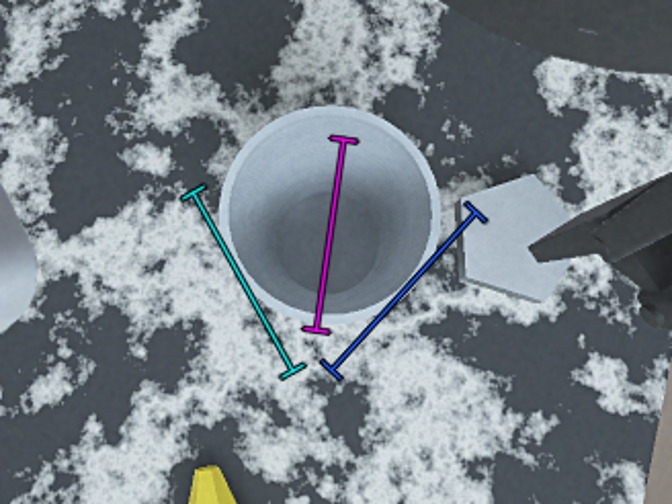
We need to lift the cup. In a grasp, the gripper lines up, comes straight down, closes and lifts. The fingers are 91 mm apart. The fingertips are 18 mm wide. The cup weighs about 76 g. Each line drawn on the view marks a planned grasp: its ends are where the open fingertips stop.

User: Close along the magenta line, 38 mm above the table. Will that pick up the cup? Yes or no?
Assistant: Yes
